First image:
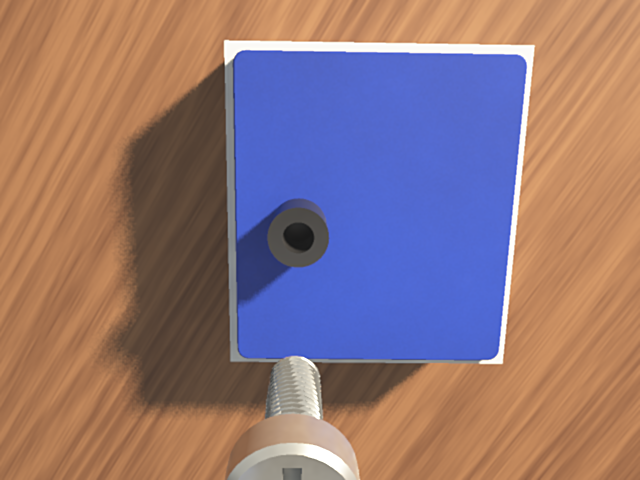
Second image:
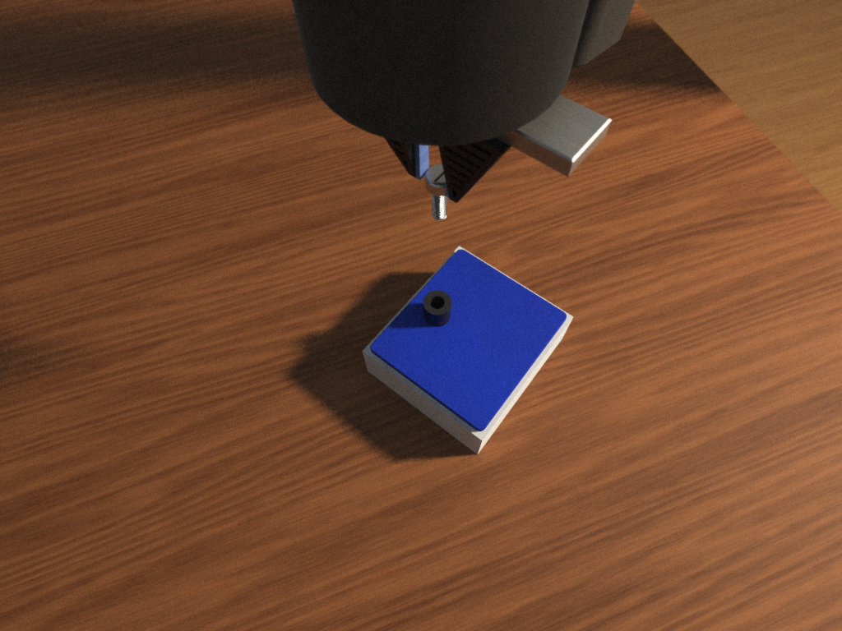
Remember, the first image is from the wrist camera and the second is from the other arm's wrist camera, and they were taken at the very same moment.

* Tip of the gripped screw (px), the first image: (294, 378)
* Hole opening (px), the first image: (298, 237)
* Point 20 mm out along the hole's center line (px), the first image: (297, 260)
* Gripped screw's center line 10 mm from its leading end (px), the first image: (293, 424)
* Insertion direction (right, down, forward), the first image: [-0.01, -0.23, 0.97]
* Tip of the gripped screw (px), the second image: (439, 214)
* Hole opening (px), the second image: (437, 302)
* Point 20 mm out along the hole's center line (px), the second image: (437, 281)
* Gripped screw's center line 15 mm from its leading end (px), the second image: (440, 188)
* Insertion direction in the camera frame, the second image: [0.01, 0.48, 0.88]
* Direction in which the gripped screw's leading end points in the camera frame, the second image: [0.01, 0.48, 0.88]
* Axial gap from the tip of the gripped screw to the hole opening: 70.3 mm
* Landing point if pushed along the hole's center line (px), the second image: (437, 302)
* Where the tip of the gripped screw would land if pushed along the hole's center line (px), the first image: (298, 238)

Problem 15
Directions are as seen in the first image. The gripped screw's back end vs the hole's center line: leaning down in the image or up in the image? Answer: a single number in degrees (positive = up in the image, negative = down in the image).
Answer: 0

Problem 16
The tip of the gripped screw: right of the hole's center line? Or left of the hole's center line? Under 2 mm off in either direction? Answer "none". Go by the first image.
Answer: none

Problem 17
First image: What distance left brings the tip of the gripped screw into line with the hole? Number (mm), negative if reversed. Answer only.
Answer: 0.0

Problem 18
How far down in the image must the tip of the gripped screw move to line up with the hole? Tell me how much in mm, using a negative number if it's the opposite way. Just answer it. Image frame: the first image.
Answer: -0.2

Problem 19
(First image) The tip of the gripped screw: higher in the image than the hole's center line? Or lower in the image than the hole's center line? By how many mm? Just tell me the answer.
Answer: Lower, 0.2 mm

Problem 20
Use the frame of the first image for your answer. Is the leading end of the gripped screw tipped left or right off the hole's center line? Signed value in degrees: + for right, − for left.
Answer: 0

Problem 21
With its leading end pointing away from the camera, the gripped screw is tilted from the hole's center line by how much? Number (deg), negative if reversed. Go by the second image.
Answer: 0

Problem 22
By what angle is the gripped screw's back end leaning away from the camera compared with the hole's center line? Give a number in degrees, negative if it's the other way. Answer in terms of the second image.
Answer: 0
